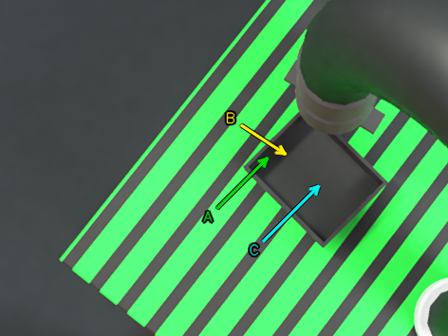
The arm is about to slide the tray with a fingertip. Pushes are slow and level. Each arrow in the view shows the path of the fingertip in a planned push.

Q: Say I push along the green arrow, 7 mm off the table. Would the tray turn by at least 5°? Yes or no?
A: Yes
